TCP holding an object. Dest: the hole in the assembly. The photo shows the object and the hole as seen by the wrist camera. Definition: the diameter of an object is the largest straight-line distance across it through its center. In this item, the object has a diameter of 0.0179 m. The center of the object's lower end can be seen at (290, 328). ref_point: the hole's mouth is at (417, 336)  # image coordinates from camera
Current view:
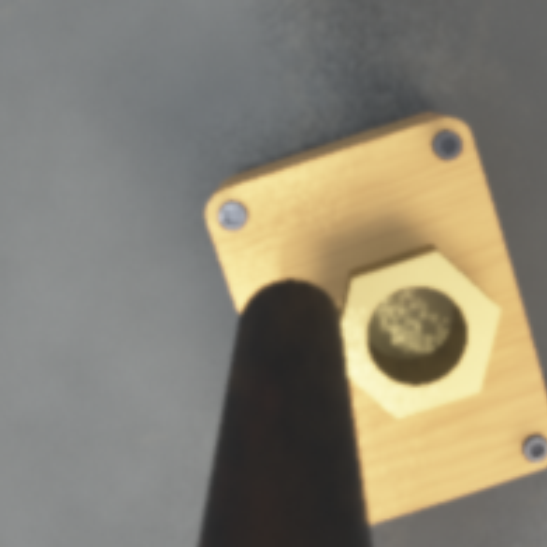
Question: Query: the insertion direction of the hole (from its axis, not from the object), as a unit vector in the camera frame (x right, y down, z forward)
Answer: [0.02, -0.19, 0.98]
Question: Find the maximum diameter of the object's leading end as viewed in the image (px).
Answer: 105 px
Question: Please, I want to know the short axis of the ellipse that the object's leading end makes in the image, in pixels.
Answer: 99 px
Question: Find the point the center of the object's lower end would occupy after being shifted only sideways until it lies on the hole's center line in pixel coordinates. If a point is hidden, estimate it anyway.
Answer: (437, 380)
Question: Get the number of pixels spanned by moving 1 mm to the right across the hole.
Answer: 4.9
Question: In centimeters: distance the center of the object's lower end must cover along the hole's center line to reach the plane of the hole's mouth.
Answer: 3.03 cm
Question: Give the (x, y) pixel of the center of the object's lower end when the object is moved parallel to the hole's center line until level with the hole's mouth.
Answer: (290, 291)
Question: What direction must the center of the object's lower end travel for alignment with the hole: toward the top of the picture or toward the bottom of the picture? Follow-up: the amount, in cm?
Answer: Down, 0.92 cm
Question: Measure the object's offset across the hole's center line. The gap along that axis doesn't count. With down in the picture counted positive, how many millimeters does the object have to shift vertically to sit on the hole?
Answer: 9.2 mm
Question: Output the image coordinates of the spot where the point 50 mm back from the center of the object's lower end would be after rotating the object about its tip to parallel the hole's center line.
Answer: (288, 426)
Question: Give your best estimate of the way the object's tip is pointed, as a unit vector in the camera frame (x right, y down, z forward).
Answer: [0.02, -0.25, 0.97]
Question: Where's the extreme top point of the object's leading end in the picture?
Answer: (290, 278)
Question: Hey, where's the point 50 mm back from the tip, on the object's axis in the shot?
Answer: (287, 449)
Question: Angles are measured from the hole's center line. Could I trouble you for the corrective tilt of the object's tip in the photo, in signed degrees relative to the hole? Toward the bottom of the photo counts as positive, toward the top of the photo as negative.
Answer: +4°
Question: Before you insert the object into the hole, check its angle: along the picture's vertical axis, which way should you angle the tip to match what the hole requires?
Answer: Down
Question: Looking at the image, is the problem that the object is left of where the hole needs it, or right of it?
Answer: It's left of it.
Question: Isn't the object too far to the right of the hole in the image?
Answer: No
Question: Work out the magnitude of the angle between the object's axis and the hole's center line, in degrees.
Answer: 4°
